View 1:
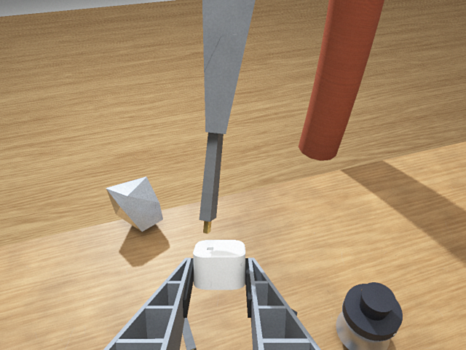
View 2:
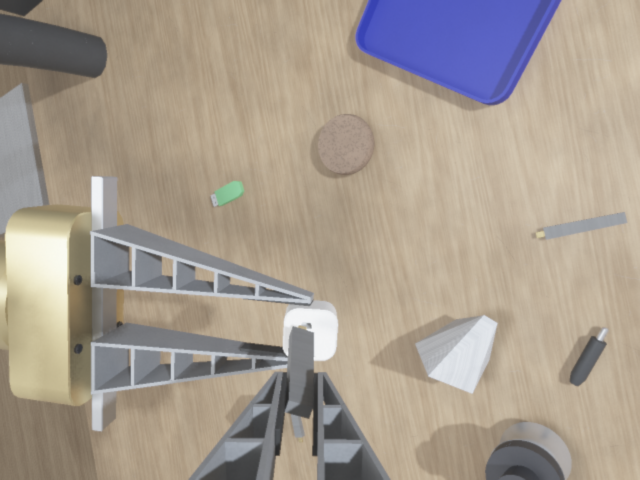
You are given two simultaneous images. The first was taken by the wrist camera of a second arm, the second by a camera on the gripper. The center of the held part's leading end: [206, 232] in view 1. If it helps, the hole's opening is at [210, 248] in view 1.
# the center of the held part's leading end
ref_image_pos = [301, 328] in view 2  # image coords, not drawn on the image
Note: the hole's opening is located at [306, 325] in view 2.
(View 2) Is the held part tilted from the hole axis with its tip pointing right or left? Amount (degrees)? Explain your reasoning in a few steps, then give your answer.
Tip at [301, 328]
50 mm back along its center line: [299, 388]
If it were straight, that would be at [298, 375]
The difference has a component of 2.2 px right
At about 2.89 px/mm, that's 2.2 / 2.89 = 0.8 mm
Its rear end leans asin(0.8 / 50) = 1° that way, so its tip points left
So: left, 1°
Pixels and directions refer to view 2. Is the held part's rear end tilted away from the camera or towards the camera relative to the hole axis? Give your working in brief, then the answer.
If it were straight, the held part would be seen about 19° from end-on
It's seen about 24° from end-on
Its rear end leans 24 - 19 = 5° away from the camera, so its tip points towards the camera
So: away
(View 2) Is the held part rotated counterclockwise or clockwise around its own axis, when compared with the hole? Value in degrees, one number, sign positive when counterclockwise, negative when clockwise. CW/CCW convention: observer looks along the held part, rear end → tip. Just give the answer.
-14
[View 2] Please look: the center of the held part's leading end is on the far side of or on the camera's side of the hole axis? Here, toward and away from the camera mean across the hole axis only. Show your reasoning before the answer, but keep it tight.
View 2: tip at [301, 328], hole at [306, 325]
View 1: tip at [206, 232], hole at [210, 248]
Let g be the gap along the axis, d the offset away from view 2's camera, and s the offset to the right in view 2
s ≈ -2.0 mm
In view 2 it looks 1.2 mm out along the axis: 0.32 g + 0.95 d + 0.01 s = 1.2
In view 1 it looks 7.5 mm out along the axis: 0.95 g - 0.02 d + 0.31 s = 7.5
Solving: g = 8.5 mm, d = -1.6 mm
So: camera's side
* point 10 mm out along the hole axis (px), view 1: [210, 228]
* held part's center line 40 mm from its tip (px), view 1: [214, 147]
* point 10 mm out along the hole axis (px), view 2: [306, 332]
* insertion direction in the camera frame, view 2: [-0.01, -0.15, 0.99]
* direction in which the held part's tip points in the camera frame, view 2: [-0.02, -0.25, 0.97]
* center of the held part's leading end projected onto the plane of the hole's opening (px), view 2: [302, 322]
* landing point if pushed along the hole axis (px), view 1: [206, 249]
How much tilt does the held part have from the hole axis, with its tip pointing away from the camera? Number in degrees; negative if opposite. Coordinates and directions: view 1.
-1
